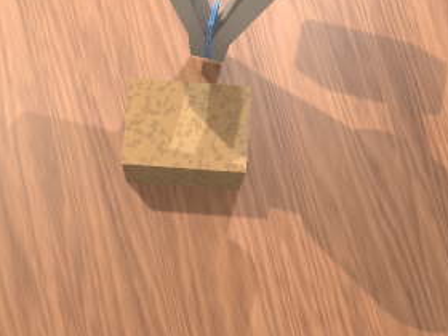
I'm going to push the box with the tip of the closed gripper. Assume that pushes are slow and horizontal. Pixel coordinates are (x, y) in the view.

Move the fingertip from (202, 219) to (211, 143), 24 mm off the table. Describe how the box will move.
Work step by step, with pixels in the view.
In the view, it goes mostly up.
The center of mass is at (186, 136). Projected to the push's height, it's at (186, 128).
The push's line passes right of the center of mass.
Pushing up, right of the center of mass, turns it counterclockwise.
Answer: It slides, and turns counterclockwise by about 15° (seen from above).
